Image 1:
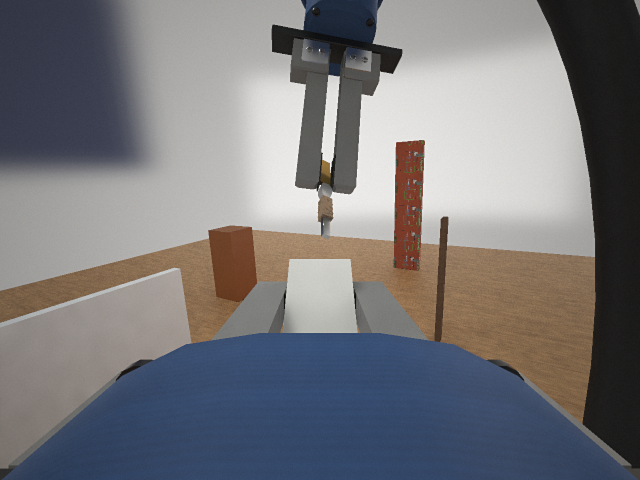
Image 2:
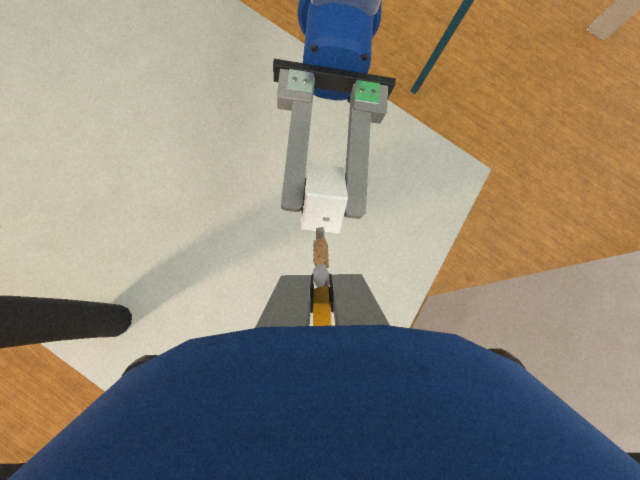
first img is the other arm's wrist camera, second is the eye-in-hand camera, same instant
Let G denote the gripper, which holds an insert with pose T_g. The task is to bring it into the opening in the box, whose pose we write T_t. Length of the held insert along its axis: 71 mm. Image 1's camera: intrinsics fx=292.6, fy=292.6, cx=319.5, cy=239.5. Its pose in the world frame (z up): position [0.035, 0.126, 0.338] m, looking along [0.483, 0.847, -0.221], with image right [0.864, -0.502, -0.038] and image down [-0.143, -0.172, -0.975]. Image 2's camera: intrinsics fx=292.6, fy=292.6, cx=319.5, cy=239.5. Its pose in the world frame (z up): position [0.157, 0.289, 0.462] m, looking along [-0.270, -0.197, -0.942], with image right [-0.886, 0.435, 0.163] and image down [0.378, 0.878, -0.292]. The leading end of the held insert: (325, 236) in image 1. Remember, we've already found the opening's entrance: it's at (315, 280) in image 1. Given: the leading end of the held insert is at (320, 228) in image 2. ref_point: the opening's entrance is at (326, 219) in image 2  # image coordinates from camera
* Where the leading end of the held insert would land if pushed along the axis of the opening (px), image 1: (326, 269)

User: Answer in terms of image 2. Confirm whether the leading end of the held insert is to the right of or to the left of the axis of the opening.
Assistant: Left

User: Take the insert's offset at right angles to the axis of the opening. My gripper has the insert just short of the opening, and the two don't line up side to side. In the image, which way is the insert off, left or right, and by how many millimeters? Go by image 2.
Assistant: Left, 3.7 mm

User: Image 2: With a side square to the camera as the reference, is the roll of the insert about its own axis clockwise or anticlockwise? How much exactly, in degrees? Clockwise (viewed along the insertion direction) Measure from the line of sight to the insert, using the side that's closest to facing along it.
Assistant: Can't tell exactly from this view: probably between 18.0 degrees clockwise and 25.0 degrees anticlockwise. A closer look or another angle would help.
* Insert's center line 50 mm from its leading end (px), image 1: (324, 179)
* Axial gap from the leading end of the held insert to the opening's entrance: 21.5 mm

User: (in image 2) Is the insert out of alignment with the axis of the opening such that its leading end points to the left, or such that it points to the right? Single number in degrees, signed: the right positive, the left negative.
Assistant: 0.0
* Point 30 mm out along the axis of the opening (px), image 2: (327, 249)
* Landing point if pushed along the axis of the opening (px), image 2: (320, 208)

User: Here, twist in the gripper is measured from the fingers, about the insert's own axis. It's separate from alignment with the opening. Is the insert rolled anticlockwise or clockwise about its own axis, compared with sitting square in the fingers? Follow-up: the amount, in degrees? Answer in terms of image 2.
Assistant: Hard to tell from this view: probably between 0.0 degrees and 43.0 degrees anticlockwise. A closer look or another angle would help.

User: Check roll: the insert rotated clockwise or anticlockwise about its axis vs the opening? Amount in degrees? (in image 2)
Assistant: Can't tell exactly from this view: probably between 7.0 degrees anticlockwise and 50.0 degrees anticlockwise. I'd look again from closer, or from another side.
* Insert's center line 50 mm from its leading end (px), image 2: (321, 297)
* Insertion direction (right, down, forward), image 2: [-0.01, -0.63, 0.77]

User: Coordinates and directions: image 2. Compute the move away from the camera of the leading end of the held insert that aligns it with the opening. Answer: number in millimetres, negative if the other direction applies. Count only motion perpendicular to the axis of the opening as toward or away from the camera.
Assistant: 8.7
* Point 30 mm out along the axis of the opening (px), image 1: (316, 235)

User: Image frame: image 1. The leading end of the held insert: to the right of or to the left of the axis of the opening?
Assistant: Right

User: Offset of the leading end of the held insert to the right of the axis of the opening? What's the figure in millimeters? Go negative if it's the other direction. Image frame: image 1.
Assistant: 5.2
